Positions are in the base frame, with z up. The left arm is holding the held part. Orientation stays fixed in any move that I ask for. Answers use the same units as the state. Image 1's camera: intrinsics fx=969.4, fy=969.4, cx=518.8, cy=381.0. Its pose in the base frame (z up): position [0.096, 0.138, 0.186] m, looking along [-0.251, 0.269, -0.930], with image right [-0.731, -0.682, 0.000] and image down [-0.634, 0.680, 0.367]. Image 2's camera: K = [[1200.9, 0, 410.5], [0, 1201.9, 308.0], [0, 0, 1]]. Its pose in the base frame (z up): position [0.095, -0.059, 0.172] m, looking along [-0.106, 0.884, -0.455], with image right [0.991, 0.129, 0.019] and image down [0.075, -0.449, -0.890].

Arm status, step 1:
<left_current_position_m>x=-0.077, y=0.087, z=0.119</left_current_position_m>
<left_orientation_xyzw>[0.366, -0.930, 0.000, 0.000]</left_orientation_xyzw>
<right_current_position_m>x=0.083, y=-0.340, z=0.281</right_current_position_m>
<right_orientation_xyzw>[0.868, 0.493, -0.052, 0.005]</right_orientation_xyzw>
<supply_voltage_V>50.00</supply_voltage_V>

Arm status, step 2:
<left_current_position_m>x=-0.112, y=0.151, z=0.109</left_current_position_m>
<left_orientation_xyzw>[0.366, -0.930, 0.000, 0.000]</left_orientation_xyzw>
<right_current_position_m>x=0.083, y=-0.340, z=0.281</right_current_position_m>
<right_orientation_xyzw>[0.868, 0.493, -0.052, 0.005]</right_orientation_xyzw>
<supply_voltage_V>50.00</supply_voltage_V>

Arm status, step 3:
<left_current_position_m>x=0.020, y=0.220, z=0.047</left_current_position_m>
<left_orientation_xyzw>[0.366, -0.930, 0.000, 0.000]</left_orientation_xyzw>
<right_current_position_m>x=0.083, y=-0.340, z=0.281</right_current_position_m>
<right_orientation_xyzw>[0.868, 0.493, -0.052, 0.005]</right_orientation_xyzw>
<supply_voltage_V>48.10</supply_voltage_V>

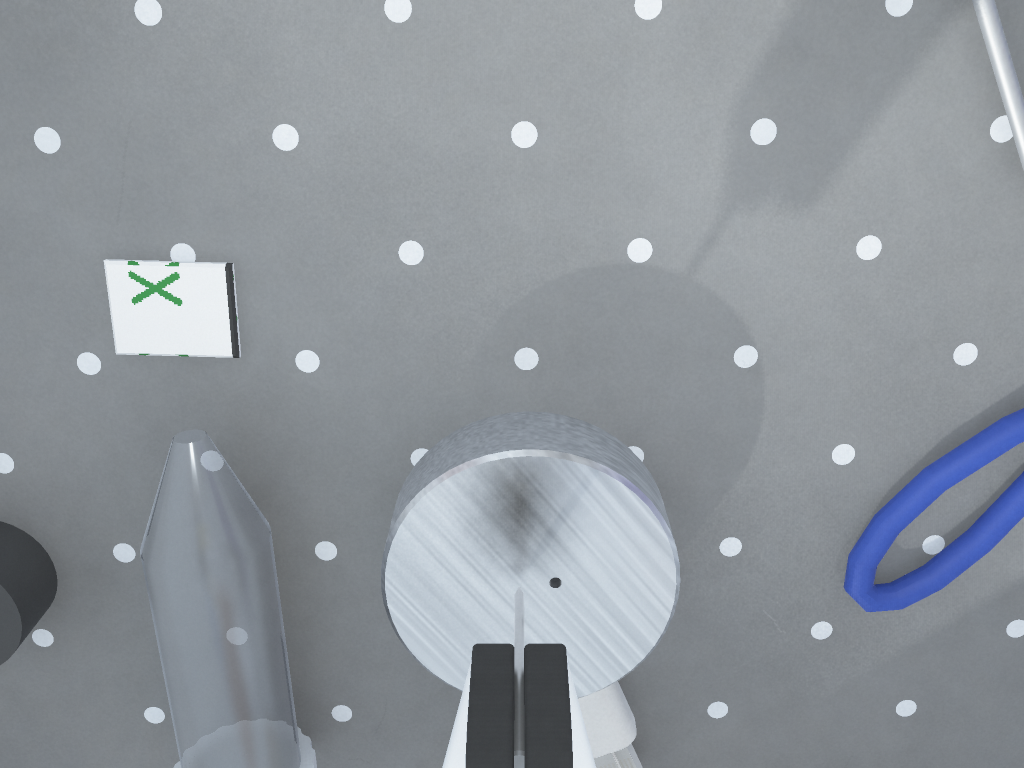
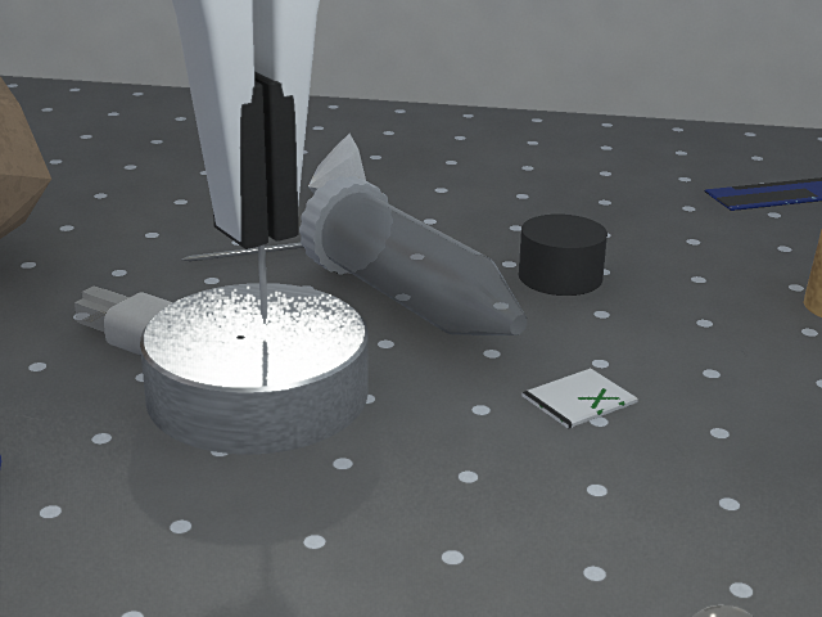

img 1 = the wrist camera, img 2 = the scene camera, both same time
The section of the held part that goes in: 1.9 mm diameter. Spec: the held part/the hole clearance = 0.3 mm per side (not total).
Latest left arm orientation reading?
[0.366, -0.930, 0.000, 0.000]
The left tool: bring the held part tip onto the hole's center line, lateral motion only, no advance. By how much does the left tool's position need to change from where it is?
x=-0.006, y=-0.005, z=0.000
